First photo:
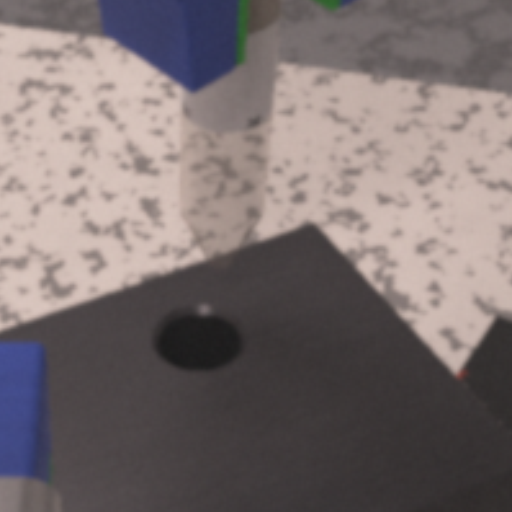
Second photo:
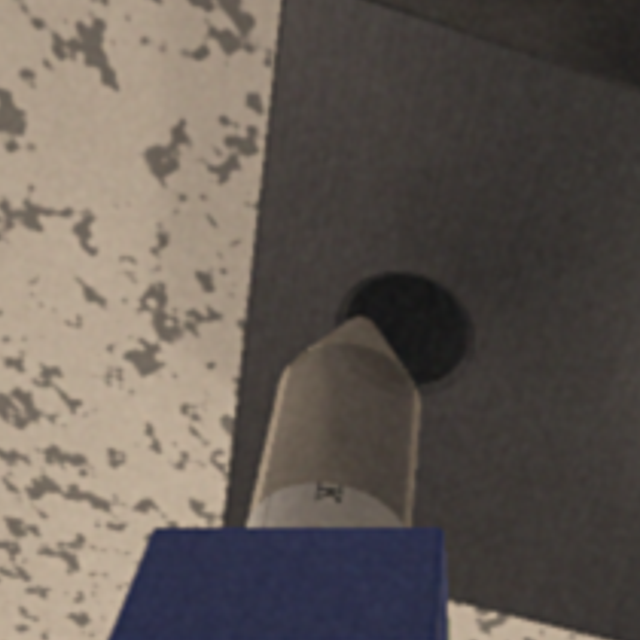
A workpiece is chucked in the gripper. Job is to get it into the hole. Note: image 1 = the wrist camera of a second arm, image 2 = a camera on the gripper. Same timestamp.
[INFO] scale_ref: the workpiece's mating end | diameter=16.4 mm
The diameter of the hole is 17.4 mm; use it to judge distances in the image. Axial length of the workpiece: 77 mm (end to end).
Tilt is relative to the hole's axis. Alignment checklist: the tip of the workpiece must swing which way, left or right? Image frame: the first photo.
right
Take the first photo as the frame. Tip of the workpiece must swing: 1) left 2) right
2
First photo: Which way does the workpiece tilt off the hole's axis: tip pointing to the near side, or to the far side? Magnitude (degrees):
Far side, 4 degrees
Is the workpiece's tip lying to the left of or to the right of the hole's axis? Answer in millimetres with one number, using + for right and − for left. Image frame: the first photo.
+4
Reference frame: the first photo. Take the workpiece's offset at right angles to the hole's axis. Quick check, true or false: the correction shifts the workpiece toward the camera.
True
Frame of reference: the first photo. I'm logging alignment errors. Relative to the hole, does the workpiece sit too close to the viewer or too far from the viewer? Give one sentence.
It sits too far from the viewer.
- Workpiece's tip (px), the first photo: (218, 262)
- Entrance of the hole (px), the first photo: (199, 337)
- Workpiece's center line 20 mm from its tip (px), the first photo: (222, 183)
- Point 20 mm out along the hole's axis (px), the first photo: (199, 260)
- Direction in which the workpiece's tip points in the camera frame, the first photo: [0.03, 0.59, 0.81]
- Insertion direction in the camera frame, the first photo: [0.06, 0.64, 0.76]
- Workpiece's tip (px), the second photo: (360, 331)
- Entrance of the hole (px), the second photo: (405, 337)
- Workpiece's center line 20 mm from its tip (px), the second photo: (345, 432)
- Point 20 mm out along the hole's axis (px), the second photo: (384, 423)
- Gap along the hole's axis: 13 mm
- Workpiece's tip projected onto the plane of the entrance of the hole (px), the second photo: (376, 279)
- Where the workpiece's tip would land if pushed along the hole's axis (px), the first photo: (218, 310)
